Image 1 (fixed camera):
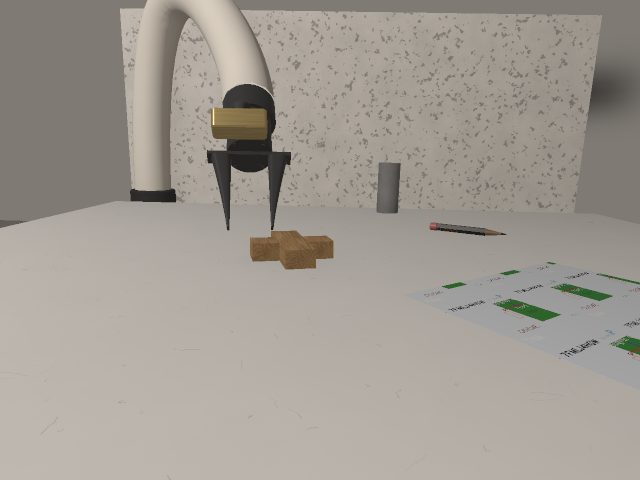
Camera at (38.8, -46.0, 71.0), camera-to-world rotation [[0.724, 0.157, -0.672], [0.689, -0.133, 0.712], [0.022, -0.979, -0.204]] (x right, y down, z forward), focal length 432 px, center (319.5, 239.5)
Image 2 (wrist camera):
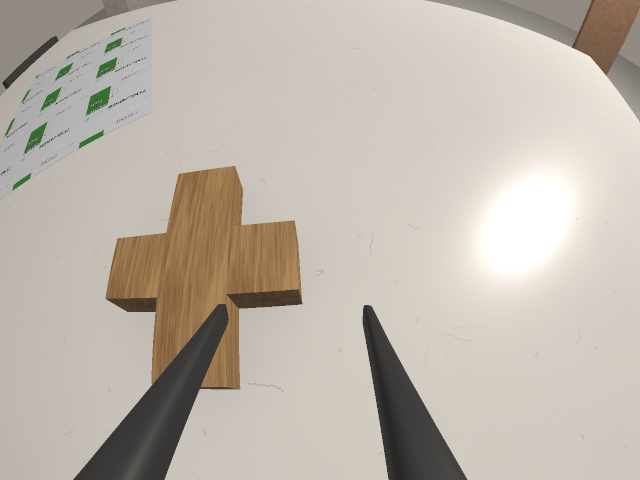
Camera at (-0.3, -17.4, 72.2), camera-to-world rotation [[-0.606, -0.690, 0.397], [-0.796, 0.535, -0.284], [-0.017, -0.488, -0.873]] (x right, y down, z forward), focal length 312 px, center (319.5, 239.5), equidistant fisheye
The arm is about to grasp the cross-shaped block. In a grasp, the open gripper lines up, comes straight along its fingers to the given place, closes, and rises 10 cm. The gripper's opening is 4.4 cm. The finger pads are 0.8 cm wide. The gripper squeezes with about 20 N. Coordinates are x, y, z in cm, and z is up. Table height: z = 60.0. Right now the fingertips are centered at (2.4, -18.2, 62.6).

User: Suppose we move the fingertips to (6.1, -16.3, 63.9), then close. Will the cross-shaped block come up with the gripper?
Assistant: No.

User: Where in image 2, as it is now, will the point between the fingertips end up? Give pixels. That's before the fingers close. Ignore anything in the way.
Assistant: (180, 246)

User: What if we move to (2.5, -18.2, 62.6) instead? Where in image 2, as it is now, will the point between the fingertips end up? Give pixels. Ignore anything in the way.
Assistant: (292, 311)
